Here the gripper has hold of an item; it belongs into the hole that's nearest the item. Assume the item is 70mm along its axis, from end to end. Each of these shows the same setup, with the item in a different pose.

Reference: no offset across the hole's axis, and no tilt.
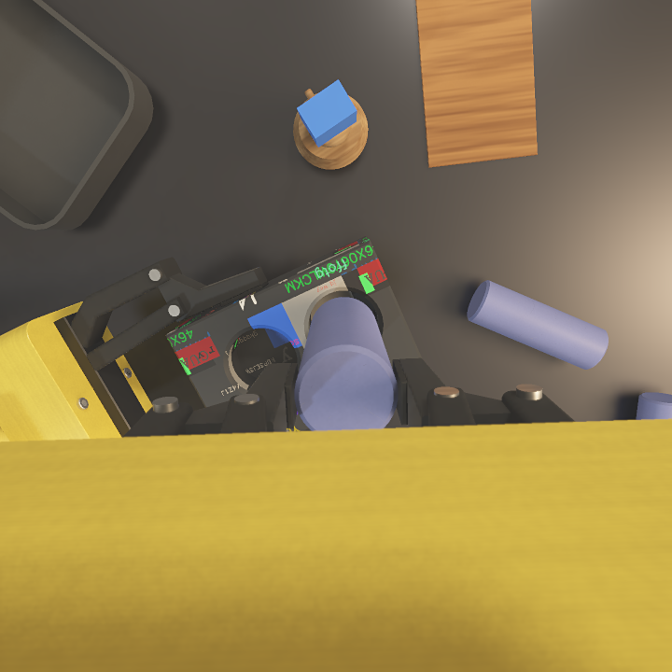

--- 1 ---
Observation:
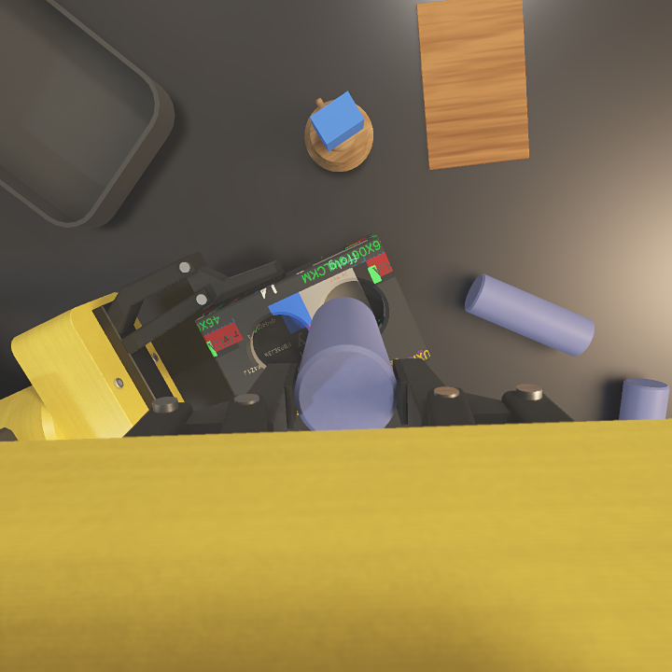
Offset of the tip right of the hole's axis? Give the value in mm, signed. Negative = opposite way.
-4.4
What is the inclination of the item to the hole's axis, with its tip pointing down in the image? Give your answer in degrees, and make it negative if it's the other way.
0
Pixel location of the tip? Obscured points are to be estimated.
[343, 329]
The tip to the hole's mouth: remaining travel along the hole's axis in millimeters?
Can't tell exactly from nearly end-on: probably 9 to 32 mm. A look from the side would settle it.

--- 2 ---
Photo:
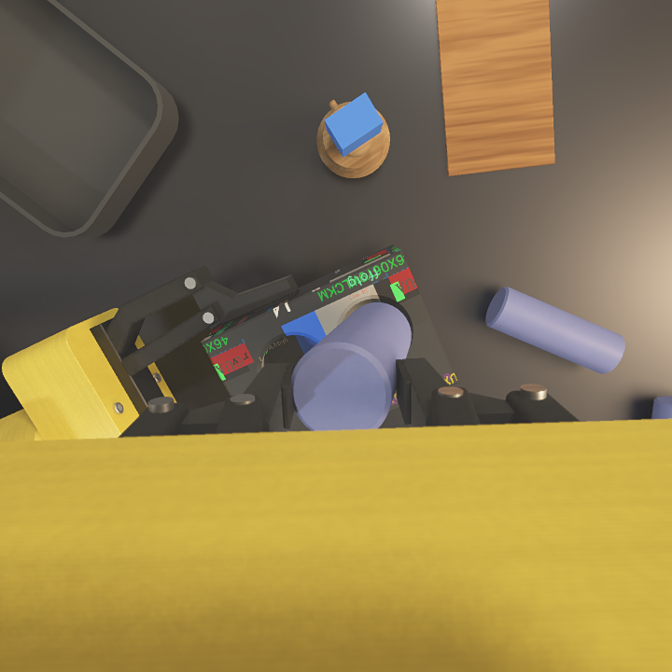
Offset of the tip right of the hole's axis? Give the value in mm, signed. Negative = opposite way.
0.4
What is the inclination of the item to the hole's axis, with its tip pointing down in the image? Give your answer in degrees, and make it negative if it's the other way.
2
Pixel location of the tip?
[377, 334]
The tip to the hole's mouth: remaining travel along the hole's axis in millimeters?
Can't tell exactly from nearly end-on: probably 0 to 14 mm. A look from the side would settle it.

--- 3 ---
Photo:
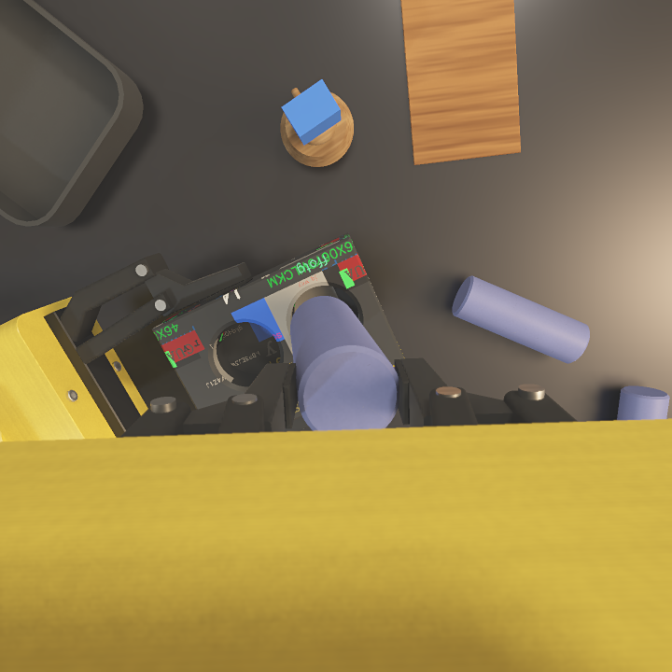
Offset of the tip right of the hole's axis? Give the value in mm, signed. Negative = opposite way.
-0.2
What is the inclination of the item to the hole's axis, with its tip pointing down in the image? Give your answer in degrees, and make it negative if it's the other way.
0
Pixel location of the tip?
[323, 328]
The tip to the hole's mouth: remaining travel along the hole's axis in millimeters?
Can't tell exactly from nearly end-on: probably 0 to 14 mm. A look from the side would settle it.
